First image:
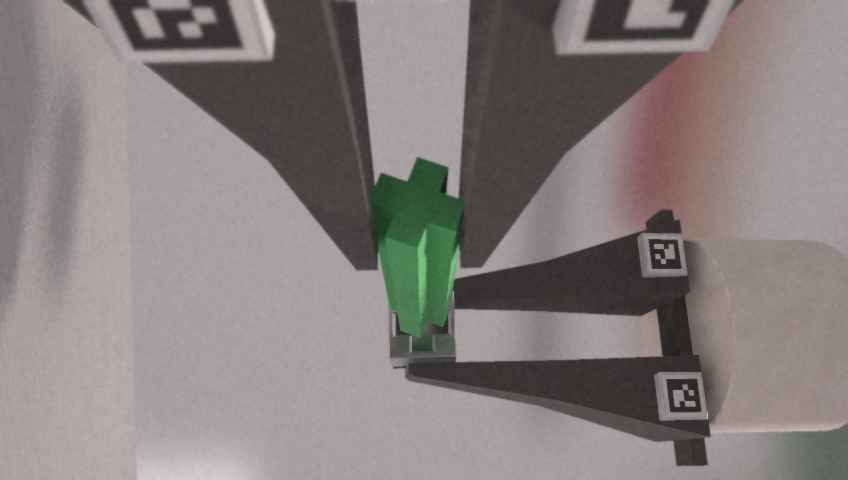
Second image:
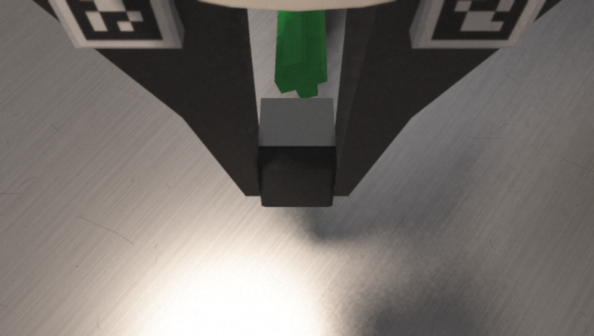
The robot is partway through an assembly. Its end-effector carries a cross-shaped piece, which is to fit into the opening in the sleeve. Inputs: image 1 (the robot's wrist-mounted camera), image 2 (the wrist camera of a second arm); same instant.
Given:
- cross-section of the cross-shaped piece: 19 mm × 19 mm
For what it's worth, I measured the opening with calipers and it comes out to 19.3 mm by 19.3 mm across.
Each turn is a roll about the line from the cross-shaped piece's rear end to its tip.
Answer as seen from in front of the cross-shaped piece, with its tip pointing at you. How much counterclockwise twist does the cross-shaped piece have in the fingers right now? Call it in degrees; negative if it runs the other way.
21
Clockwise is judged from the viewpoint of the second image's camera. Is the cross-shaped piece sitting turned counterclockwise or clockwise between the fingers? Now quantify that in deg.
Counterclockwise, 21 degrees
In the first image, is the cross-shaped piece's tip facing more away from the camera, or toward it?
Away
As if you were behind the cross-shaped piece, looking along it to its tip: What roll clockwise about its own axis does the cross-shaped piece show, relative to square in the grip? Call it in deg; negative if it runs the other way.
21
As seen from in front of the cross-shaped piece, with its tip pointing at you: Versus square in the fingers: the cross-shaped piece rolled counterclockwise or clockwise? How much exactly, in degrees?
Counterclockwise, 21 degrees
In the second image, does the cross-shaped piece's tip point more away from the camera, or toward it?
Toward
